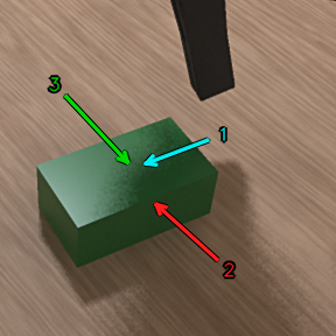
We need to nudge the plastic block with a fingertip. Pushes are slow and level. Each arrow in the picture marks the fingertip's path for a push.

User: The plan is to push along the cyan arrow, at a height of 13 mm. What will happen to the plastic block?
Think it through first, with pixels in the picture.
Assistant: The push goes from (207, 140) to (145, 163).
In the picture, it goes mostly left.
The center of mass is at (125, 189). Projected to the push's height, it's at (124, 194).
The push's line passes above the center of mass.
Pushing left, above the center of mass, turns it counterclockwise.
Answer: It slides, and turns counterclockwise by about 15° (seen from above).
